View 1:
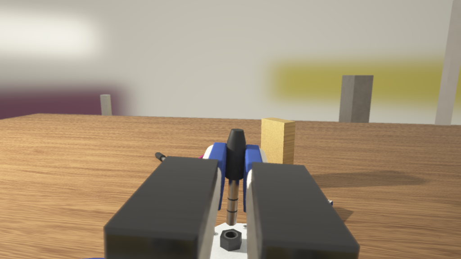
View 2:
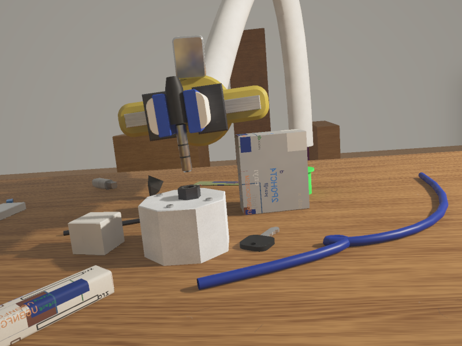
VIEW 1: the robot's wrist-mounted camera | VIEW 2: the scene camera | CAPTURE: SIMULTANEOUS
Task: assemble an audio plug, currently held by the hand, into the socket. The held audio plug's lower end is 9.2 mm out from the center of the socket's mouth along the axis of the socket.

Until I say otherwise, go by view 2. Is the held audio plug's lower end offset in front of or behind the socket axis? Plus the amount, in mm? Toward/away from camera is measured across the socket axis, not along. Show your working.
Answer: View 2: tip at [187, 171], socket at [188, 187]
View 1: tip at [231, 224], socket at [230, 234]
Let g be the gap along the axis, d the offset away from view 2's camera, and s the offset to the right in view 2
s ≈ 0.2 mm
In view 2 it looks 9.7 mm out along the axis: 0.98 g + 0.21 d = 9.7
In view 1 it looks 6.0 mm out along the axis: 0.85 g - 0.53 d - 0.05 s = 6.0
Solving: g = 9.2 mm, d = 3.4 mm
Answer: behind, 3.4 mm

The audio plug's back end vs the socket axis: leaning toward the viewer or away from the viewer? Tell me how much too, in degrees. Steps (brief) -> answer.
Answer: If it were straight, the audio plug would be seen about 81° from end-on
It's seen about 81° from end-on
Its back end leans 81 - 81 = 0°
Answer: 0°

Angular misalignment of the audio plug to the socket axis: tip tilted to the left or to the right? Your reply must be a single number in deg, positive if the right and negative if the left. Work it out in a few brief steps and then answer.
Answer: Tip at [187, 171]
50 mm back along its center line: [174, 90]
If it were straight, that would be at [178, 89]
The difference has a component of 4.8 px to the left
At about 1.68 px/mm, that's 4.8 / 1.68 = 2.9 mm
Its back end leans asin(2.9 / 50) = 3° that way, so its tip points to the right
Answer: 3
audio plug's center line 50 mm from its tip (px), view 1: [236, 143]
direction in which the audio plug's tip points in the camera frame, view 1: [-0.06, 0.98, 0.20]
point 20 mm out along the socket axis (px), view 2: [185, 155]
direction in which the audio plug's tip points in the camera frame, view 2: [0.14, 0.97, 0.18]
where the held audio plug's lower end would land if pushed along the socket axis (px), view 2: [189, 185]
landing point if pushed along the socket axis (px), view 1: [231, 237]
